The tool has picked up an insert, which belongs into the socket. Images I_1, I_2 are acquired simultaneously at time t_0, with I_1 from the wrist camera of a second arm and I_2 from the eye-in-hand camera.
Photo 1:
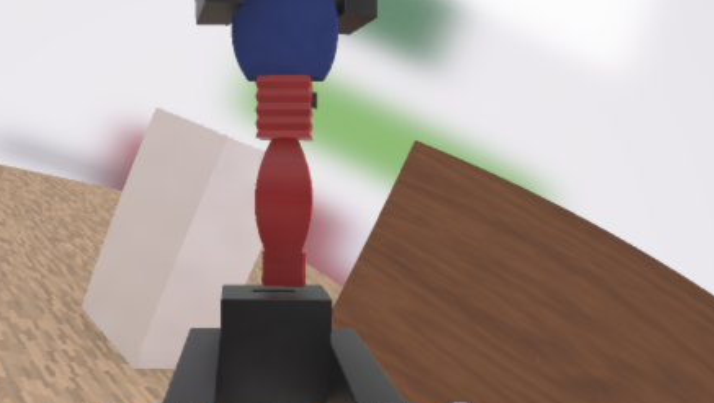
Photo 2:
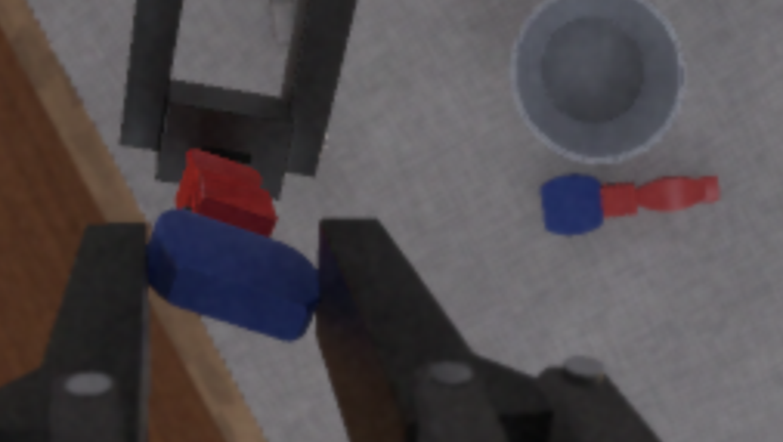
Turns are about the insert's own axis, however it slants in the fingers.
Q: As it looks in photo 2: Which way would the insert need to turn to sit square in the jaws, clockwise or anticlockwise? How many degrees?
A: anticlockwise, 20.5°
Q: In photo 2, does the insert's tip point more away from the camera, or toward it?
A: away
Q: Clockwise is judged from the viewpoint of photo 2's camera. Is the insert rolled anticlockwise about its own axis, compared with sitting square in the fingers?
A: no
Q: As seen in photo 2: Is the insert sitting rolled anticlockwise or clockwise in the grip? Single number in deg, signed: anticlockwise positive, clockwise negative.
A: -20.5
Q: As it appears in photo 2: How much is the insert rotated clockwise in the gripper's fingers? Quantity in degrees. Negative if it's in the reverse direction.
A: 20.5
